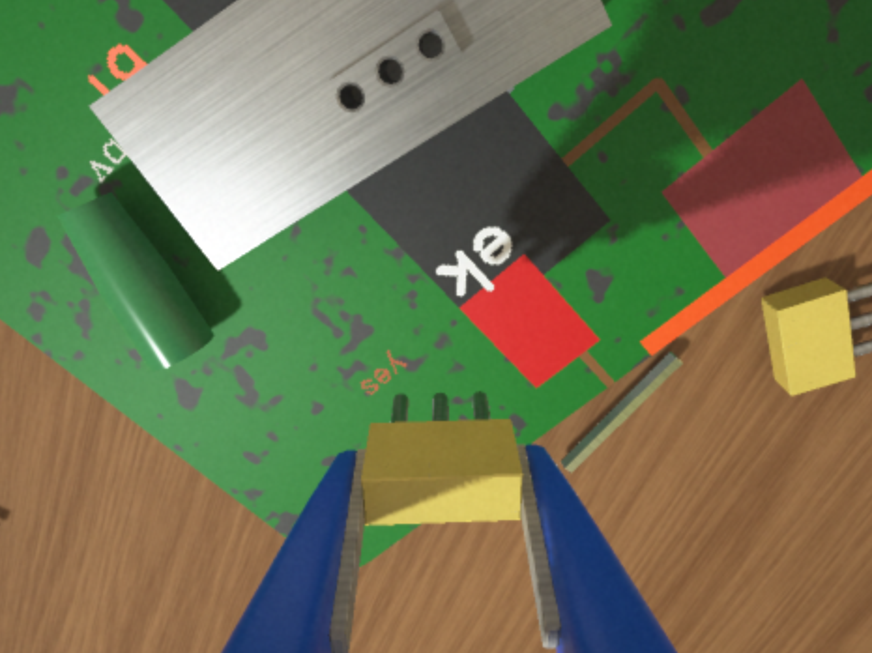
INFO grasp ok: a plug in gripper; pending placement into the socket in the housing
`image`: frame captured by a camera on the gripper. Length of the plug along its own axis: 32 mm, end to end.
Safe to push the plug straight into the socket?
No. Turn the plug 30° anticlockwise, as seen from its tail end. Move the plug 18.4 mm to the left and 59.3 mm toward the viewer. Then guide it straight in.
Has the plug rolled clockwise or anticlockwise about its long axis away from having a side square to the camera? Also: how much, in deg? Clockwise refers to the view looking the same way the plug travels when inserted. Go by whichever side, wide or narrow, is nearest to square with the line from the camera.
0°
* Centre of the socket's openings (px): (389, 71)
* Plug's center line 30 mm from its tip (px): (442, 493)
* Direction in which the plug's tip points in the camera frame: [-0.05, -0.40, 0.91]
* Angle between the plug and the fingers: 5°
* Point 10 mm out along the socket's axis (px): (384, 73)
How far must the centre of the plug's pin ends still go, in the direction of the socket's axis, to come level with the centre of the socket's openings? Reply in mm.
Unclear from nearly end-on: probably 0 to 10 mm. A look from the side would help.
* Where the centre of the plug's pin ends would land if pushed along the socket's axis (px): (440, 391)
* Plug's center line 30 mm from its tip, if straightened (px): (438, 493)
